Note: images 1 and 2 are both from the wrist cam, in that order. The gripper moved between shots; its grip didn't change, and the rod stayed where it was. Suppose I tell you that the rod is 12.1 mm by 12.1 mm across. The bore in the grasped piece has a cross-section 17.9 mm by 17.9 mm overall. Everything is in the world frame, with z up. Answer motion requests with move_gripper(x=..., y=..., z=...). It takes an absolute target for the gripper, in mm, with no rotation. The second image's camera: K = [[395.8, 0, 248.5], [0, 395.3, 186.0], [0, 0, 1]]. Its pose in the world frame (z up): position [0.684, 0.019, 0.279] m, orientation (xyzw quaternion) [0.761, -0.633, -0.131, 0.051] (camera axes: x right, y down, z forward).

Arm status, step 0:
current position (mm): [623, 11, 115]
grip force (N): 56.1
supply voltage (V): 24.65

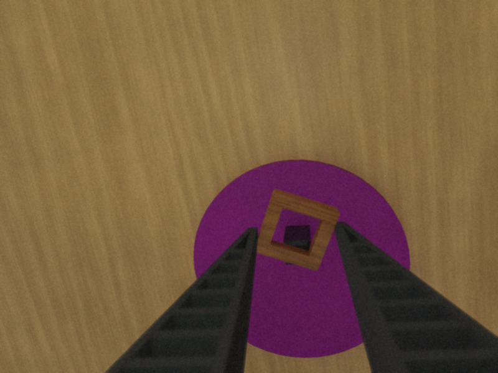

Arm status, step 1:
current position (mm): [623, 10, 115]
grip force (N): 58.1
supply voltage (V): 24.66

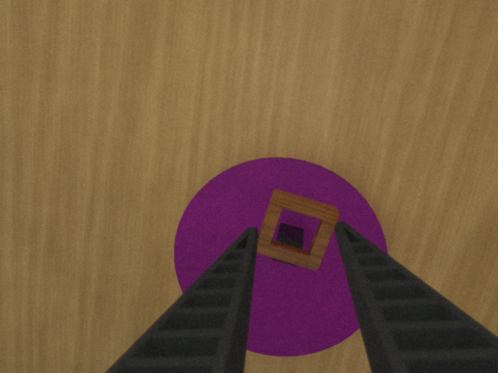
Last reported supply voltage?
24.66 V

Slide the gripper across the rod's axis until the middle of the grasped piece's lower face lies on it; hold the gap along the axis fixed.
move_gripper(x=609, y=11, z=115)

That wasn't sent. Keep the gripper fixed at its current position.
move_gripper(x=623, y=10, z=115)

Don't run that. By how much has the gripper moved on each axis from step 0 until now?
[0, -1, 0]
